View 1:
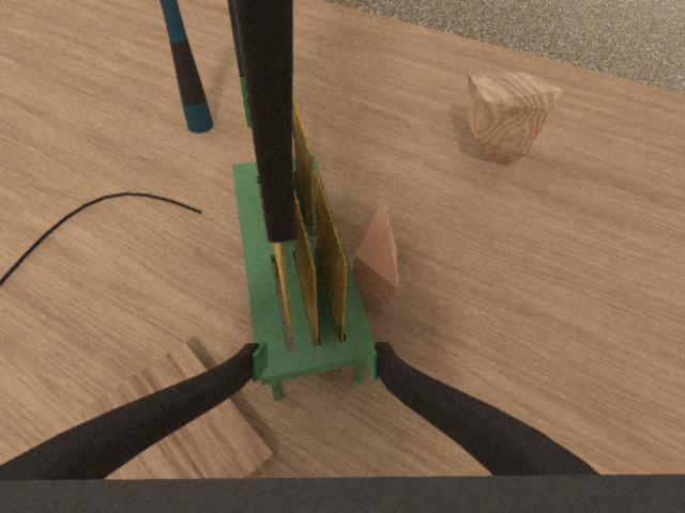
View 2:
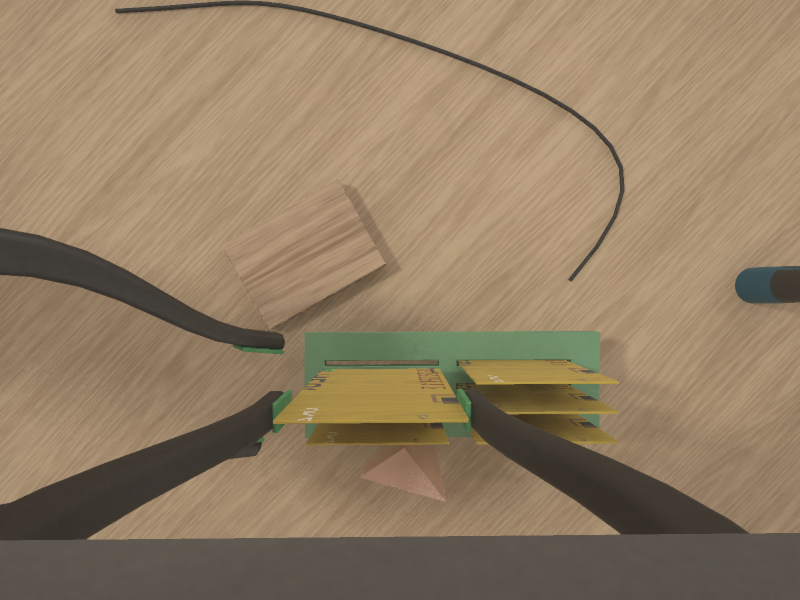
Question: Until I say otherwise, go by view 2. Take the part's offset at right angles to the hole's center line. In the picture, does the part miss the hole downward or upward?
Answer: It misses downward in the picture.
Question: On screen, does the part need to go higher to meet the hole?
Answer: Yes
